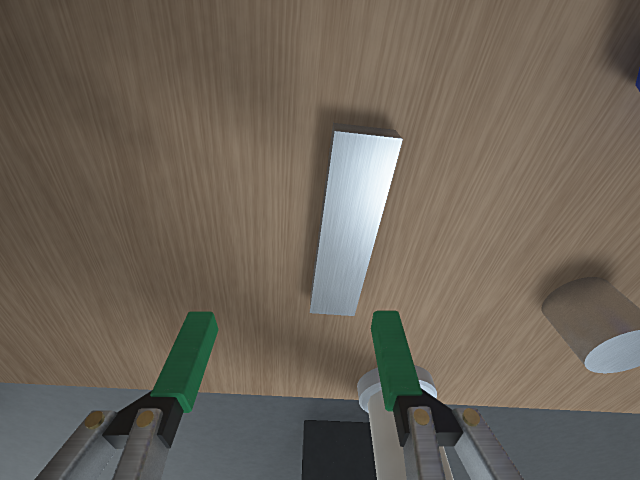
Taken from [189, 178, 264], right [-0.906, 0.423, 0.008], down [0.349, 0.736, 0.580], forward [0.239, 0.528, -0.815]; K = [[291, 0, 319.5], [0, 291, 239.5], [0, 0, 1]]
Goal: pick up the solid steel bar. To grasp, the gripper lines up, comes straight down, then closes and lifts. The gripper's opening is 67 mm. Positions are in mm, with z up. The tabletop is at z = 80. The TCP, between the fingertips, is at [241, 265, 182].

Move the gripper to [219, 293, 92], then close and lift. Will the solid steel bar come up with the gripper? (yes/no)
yes
